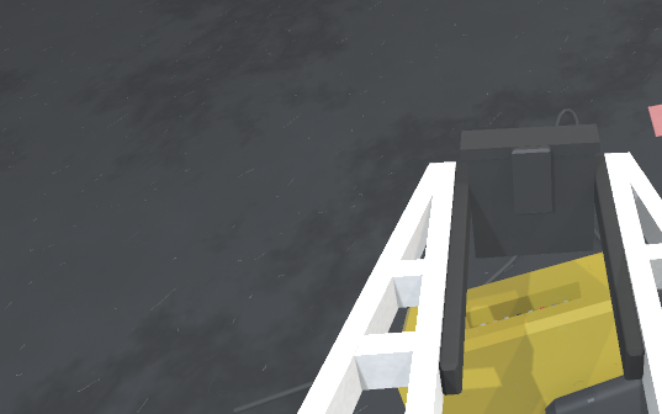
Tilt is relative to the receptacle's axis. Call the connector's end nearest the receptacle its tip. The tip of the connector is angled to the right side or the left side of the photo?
It is angled to the left side.

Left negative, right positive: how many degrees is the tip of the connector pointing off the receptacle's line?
-11°

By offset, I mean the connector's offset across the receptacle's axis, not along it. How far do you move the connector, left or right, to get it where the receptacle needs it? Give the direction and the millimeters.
4.8 mm left

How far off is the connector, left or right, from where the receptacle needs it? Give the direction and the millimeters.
4.8 mm right

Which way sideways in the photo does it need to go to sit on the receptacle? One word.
left

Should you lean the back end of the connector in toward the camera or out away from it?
away

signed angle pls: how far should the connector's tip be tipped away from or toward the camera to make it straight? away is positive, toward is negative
-17°

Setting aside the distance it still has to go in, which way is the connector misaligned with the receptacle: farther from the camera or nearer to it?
Farther
